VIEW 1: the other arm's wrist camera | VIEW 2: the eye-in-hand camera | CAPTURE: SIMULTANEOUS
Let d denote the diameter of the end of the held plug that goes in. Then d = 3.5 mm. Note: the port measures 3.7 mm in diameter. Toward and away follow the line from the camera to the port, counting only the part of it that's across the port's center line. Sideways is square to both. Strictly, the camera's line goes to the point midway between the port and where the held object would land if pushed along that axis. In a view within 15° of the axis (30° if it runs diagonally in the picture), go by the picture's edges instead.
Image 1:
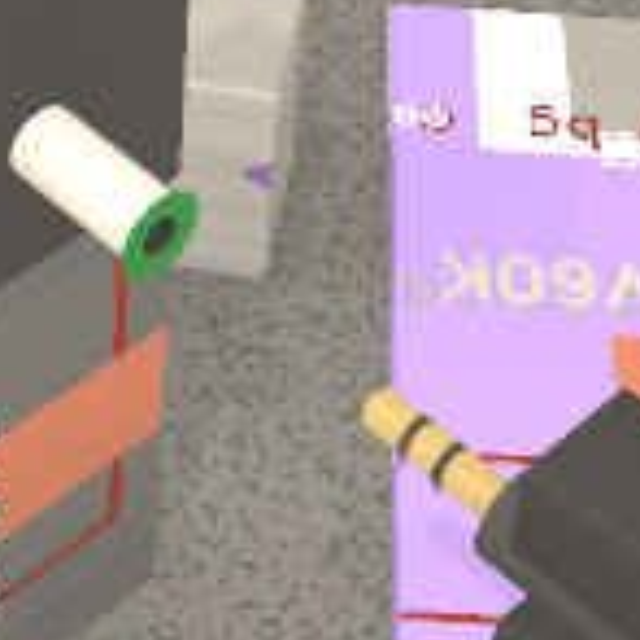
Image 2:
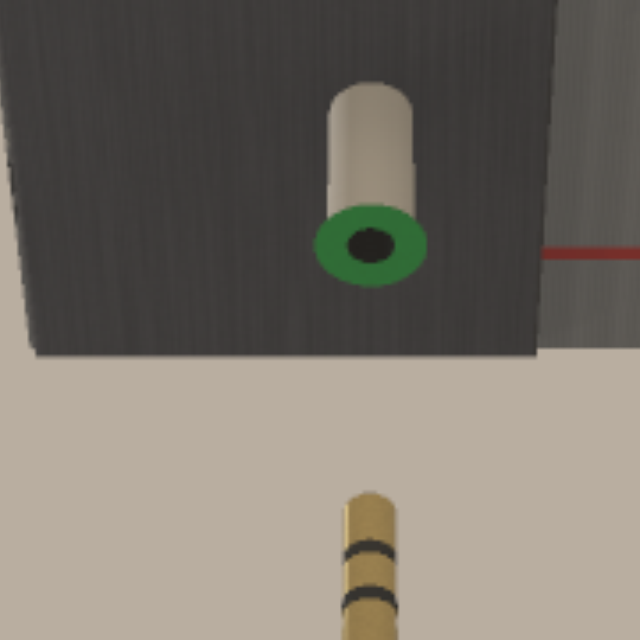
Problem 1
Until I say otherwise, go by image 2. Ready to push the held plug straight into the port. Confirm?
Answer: Yes. It's lined up and straight, so guide it straight in.

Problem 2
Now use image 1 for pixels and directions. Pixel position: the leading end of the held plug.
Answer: (373, 402)

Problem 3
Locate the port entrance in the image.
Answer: (160, 235)

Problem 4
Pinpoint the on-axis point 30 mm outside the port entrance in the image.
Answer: (427, 447)

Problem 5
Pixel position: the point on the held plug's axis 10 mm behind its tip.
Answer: (469, 479)

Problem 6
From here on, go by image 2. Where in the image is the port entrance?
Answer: (370, 245)

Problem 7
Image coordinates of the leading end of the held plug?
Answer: (369, 504)

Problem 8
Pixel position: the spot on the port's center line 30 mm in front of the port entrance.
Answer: (371, 577)

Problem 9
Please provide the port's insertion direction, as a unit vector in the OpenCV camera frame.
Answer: [0.00, -0.54, 0.84]

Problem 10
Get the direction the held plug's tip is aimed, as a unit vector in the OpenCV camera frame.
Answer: [0.00, -0.54, 0.84]

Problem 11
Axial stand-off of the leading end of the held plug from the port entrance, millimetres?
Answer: 24 mm

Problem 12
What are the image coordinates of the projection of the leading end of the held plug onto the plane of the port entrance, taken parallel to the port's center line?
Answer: (369, 245)

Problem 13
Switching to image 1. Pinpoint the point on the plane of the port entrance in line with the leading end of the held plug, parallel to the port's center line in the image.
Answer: (160, 234)
